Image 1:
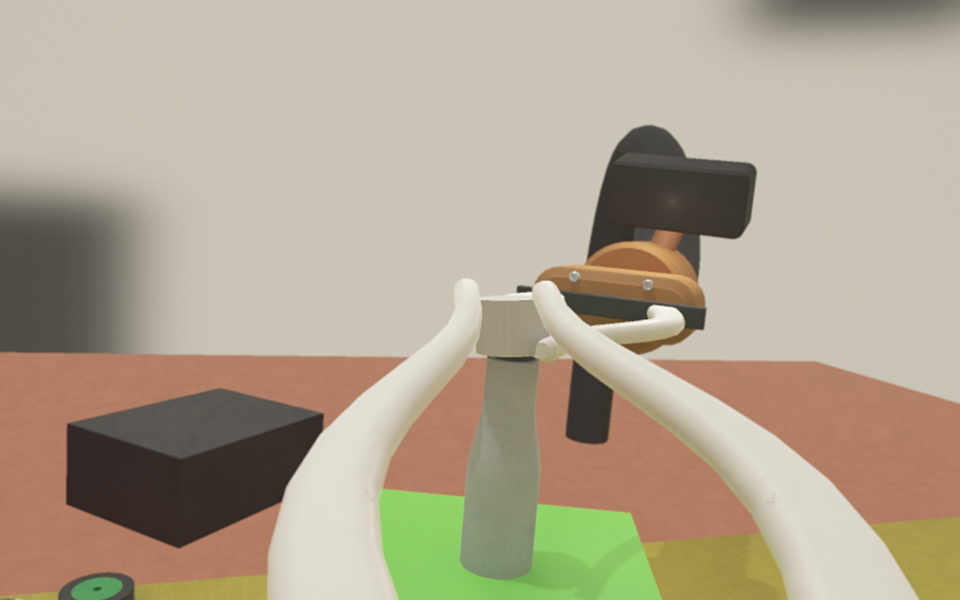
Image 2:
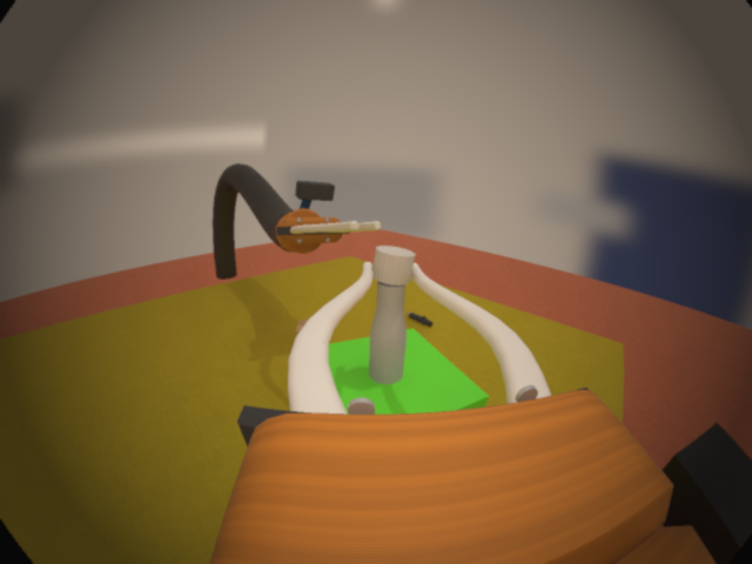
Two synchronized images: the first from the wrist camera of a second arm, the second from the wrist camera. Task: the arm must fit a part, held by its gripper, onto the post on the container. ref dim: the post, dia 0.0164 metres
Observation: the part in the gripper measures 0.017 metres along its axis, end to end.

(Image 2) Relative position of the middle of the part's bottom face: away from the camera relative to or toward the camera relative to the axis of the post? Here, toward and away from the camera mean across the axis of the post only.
away
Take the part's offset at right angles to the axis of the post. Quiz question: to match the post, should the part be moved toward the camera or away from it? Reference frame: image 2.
Toward it
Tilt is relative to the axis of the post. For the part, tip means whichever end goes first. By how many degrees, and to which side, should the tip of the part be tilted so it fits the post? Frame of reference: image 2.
6° to the right
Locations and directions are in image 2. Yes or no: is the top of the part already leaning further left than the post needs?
no
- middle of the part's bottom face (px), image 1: [512, 351]
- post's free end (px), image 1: [513, 357]
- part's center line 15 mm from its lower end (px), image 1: [511, 302]
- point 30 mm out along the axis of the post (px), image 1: [521, 260]
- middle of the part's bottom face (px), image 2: [390, 278]
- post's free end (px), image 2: [391, 282]
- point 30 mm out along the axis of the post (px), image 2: [394, 231]
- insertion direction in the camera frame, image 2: [-0.04, 0.95, 0.30]
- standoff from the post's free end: 2.1 mm
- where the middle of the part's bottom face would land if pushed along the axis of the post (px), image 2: [390, 281]
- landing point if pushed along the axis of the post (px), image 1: [512, 358]
